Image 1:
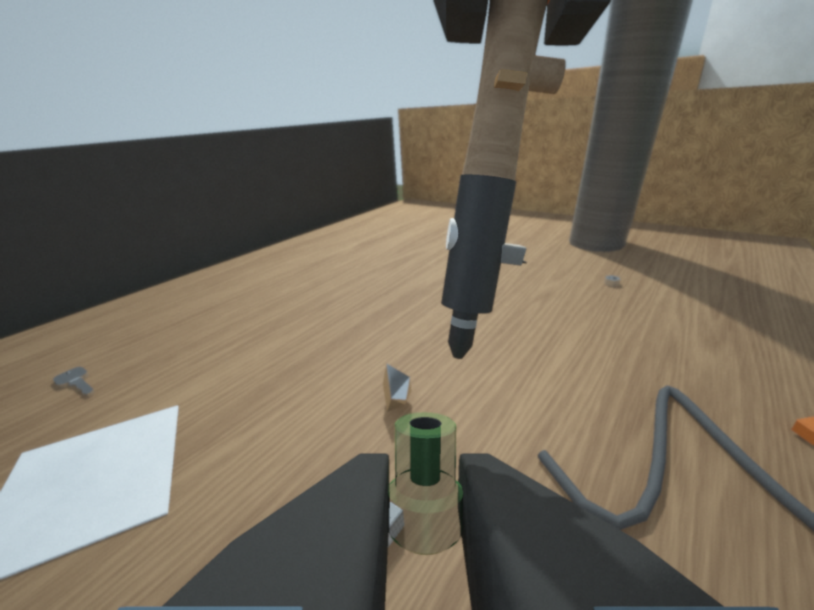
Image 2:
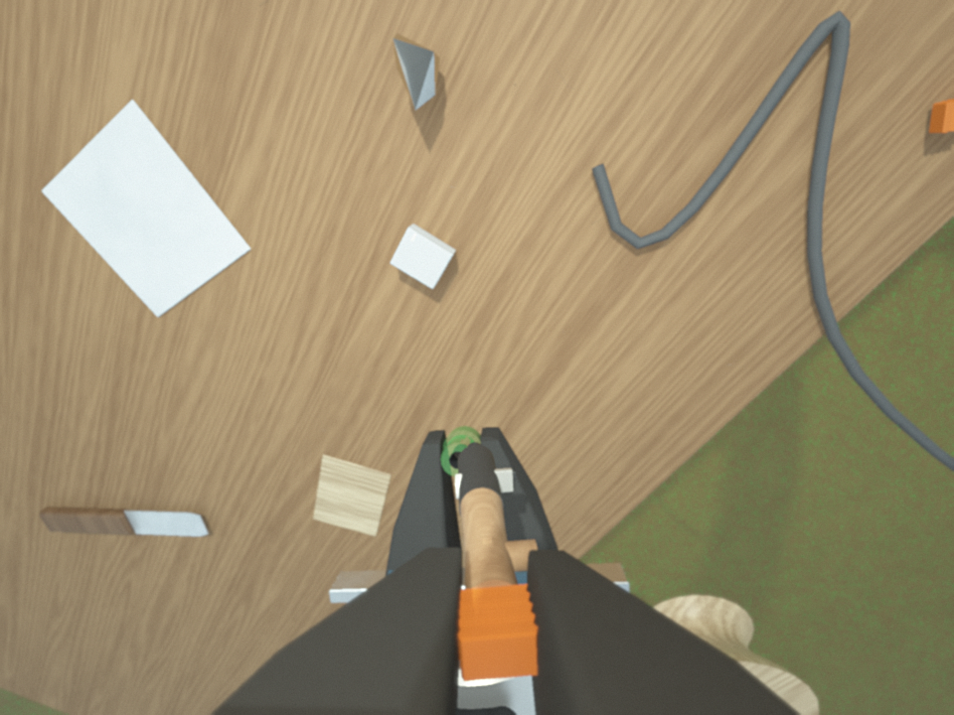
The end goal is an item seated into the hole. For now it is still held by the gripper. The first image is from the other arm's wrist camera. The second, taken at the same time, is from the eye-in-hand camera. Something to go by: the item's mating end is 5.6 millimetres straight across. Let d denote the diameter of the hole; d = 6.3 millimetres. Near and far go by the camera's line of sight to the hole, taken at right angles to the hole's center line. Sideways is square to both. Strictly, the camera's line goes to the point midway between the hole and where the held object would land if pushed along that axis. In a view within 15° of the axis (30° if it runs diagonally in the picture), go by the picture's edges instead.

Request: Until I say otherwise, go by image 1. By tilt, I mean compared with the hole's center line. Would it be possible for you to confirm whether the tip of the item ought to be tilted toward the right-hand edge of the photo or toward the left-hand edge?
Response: It ought to be tilted toward the right-hand edge.

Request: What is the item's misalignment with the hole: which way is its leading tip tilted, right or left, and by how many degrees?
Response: Left, 8.0 degrees

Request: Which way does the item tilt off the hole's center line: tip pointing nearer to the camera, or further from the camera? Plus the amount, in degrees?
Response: further, 8.4 deg

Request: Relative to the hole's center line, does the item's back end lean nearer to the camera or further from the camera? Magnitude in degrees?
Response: nearer, 8.4 deg

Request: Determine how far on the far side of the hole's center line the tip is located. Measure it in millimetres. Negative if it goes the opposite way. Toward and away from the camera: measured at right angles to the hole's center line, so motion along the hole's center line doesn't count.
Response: 8.5
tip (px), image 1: (457, 357)
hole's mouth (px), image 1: (425, 422)
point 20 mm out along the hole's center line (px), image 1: (425, 326)
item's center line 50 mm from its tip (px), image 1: (498, 114)
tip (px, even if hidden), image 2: (474, 446)
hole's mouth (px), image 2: (458, 460)
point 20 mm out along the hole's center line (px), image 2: (449, 478)
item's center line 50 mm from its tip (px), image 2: (485, 535)
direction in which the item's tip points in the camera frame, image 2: [-0.05, -0.20, 0.98]
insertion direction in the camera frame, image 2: [0.08, -0.05, 1.00]
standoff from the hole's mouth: 12.0 mm
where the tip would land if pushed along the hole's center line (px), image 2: (477, 437)
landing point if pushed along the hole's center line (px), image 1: (457, 409)
